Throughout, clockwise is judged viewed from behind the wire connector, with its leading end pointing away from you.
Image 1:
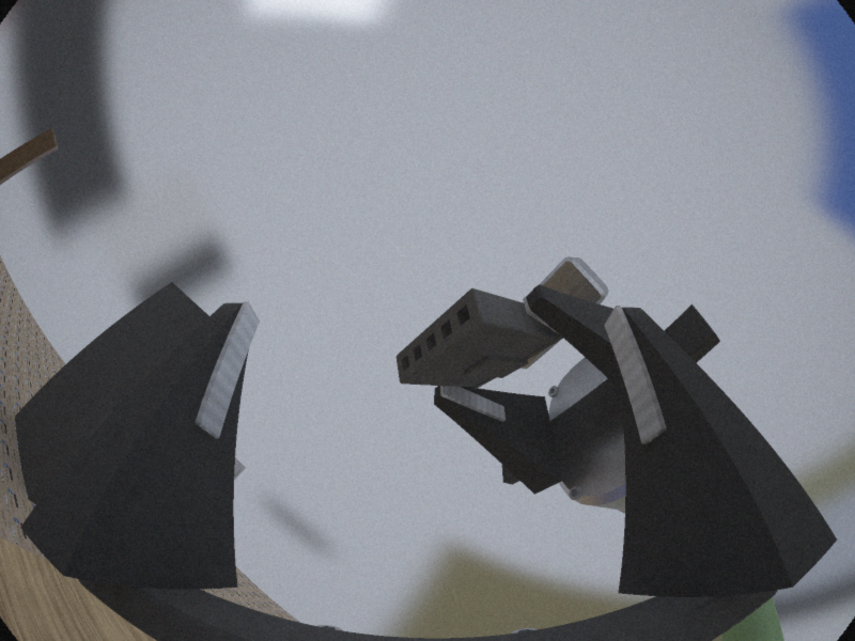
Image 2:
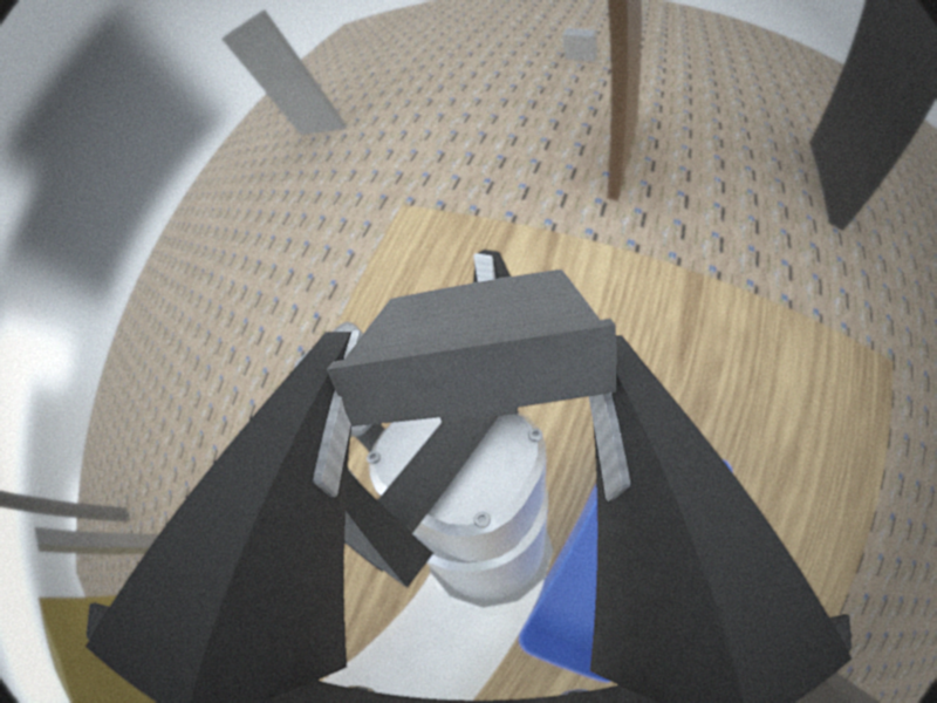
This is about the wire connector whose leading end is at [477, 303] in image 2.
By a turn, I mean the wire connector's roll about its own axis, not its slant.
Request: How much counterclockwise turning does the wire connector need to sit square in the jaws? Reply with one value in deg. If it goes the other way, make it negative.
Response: -12
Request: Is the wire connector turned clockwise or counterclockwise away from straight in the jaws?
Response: counterclockwise
